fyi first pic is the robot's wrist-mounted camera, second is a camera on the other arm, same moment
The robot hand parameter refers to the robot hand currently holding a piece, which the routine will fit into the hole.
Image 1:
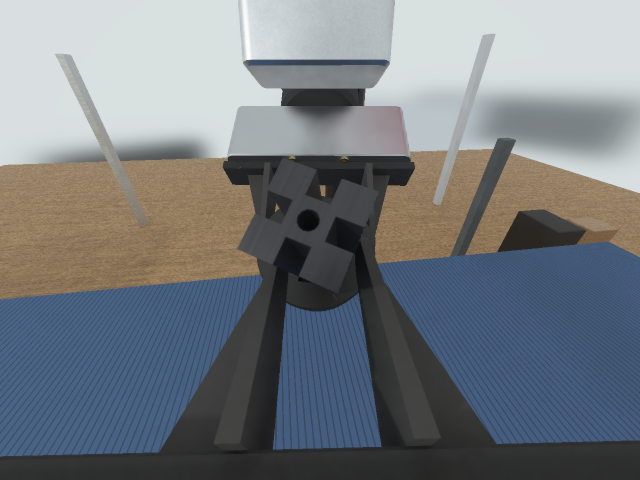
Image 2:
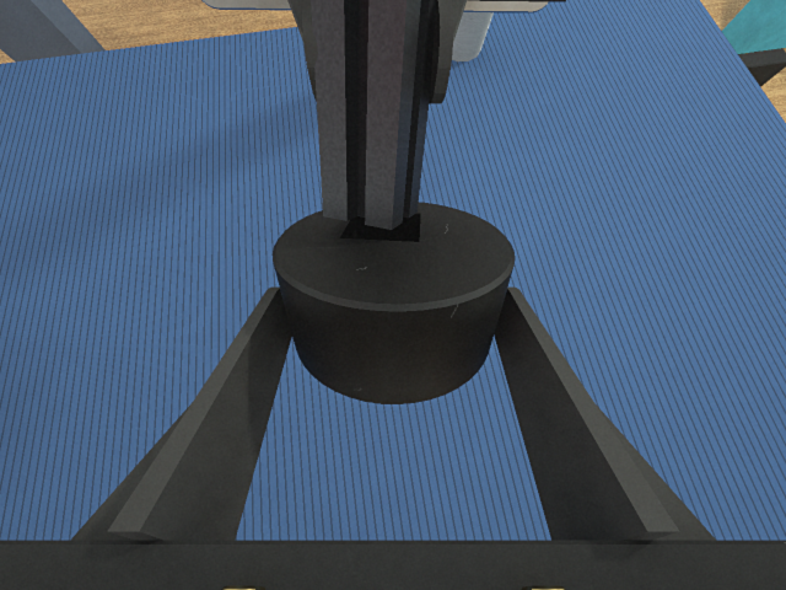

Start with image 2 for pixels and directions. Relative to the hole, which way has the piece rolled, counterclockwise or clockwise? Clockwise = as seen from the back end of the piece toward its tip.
Clockwise

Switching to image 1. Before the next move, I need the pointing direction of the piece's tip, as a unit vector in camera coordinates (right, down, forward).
[0.08, 0.22, 0.97]

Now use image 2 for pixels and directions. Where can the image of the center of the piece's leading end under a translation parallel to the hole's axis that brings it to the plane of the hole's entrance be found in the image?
[373, 221]

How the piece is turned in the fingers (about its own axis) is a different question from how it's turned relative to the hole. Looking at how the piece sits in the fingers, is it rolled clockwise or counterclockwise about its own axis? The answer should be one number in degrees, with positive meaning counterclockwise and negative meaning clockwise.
-25

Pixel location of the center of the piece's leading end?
[373, 214]

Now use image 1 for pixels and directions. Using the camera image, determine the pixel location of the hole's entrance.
[320, 262]

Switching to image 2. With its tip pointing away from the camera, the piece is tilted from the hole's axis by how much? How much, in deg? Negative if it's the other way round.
-5

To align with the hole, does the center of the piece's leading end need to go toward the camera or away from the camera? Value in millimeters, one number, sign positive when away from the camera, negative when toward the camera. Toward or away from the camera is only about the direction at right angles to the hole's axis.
-2.3

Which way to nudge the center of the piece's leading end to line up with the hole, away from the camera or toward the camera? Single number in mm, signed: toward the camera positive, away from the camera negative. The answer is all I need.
2.3

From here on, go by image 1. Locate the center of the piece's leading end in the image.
[327, 266]

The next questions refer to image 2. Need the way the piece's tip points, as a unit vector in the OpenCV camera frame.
[-0.07, 0.86, 0.51]

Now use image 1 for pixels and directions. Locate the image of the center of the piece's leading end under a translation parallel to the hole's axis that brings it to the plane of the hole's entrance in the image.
[327, 267]

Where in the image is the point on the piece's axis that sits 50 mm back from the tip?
[318, 245]

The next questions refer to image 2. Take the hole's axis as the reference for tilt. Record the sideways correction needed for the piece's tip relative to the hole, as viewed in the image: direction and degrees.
Right, 3°

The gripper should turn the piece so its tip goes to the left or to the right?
So the tip goes to the right.

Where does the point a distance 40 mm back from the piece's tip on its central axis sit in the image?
[378, 28]

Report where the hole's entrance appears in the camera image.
[383, 224]

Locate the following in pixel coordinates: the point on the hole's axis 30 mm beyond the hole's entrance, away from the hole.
[382, 96]

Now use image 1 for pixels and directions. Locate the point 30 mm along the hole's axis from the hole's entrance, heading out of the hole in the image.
[319, 246]

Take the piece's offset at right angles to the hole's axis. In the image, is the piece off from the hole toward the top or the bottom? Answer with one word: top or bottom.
bottom

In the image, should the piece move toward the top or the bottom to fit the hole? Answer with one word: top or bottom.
top
